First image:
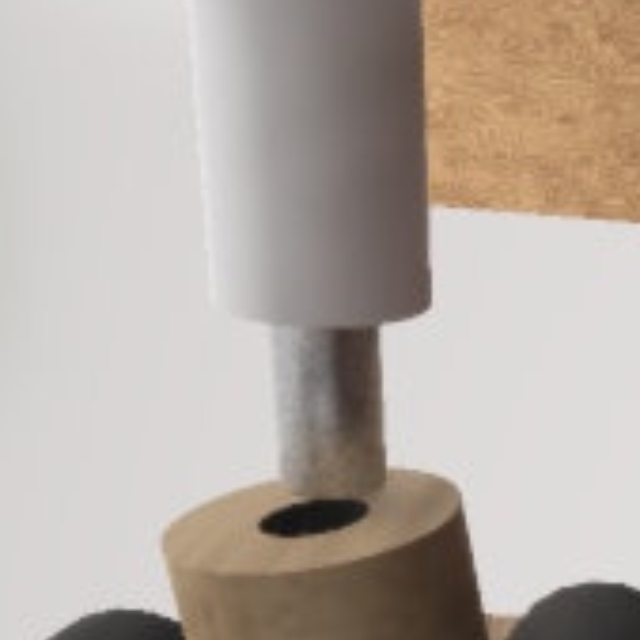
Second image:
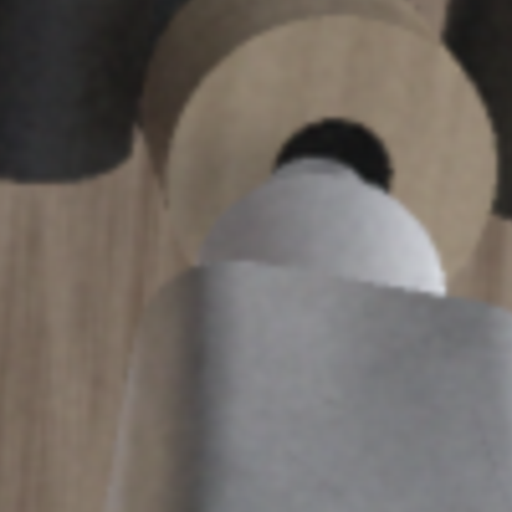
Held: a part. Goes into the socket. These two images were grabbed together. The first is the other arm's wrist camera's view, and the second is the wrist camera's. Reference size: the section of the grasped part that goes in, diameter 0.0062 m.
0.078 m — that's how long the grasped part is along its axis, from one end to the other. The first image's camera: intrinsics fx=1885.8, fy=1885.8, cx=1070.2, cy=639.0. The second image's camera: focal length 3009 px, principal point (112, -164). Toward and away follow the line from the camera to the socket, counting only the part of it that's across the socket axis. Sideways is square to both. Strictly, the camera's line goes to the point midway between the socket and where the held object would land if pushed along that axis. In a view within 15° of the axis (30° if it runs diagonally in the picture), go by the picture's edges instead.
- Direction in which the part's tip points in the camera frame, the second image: [0.05, -0.22, 0.97]
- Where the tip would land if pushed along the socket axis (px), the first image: (338, 506)
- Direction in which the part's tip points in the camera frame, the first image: [-0.10, 0.91, 0.40]
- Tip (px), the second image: (313, 213)
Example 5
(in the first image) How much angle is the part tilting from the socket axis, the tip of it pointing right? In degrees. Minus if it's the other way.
-8.3
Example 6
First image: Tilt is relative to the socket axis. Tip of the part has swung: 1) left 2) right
1
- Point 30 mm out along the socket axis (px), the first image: (197, 7)
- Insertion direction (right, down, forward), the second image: [-0.10, -0.21, 0.97]
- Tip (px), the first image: (333, 483)
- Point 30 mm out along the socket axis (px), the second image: (449, 399)
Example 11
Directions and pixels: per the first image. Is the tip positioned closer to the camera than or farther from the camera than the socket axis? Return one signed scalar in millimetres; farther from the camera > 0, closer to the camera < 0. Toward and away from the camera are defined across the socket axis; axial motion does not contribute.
1.1
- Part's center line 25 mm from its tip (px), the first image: (310, 66)
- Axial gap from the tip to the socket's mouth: 1.6 mm
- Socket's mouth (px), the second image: (332, 176)
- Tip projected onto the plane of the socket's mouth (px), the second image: (308, 203)
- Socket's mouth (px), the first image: (314, 517)
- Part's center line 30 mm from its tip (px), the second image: (323, 454)
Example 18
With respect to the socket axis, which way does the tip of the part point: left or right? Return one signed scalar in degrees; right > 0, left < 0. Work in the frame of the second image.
7.8
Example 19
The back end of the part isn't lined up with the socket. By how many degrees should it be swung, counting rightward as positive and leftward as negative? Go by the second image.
+7.8°
